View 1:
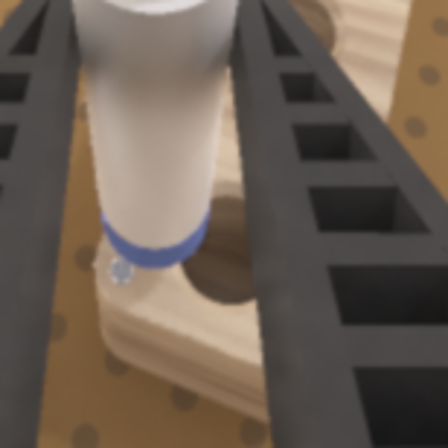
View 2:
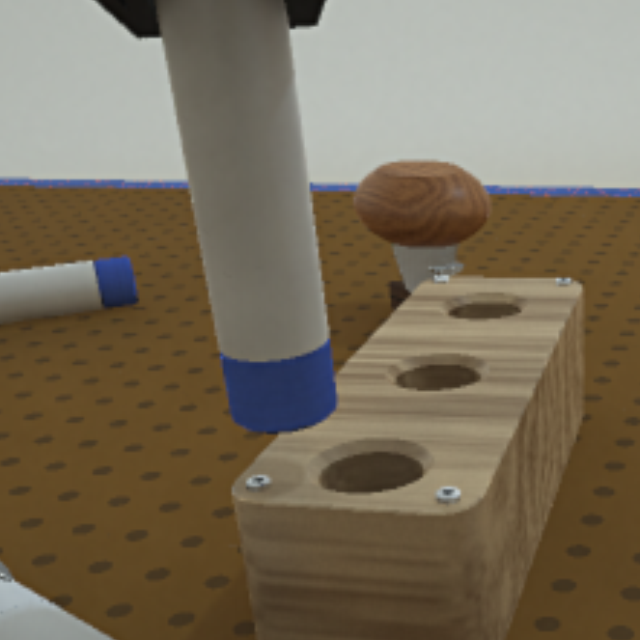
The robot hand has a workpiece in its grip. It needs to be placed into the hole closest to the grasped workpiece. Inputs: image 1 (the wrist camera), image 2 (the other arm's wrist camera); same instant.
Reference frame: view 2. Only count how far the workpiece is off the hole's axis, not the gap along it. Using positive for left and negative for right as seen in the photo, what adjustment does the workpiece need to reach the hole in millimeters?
-14 mm
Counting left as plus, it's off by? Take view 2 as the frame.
14 mm
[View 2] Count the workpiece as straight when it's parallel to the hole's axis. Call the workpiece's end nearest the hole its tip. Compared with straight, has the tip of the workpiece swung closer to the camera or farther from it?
farther
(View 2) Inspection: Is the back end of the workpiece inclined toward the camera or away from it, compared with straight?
The back end is inclined 2° toward the camera.
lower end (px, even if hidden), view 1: (154, 213)
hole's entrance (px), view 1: (229, 245)
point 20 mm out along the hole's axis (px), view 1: (237, 205)
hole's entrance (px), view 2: (370, 464)
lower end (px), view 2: (285, 412)
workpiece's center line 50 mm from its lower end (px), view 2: (238, 114)
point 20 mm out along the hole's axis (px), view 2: (359, 358)
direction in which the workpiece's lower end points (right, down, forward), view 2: [0.05, 0.87, 0.49]
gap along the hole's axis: 11 mm
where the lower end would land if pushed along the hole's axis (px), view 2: (293, 467)
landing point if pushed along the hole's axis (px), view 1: (154, 234)
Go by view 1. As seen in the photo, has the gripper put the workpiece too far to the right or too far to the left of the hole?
It has put it too far to the left.
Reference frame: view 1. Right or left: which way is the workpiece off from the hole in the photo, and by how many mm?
Left, 14 mm
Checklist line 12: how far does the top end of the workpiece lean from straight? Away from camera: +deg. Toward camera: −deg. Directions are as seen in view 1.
-2°
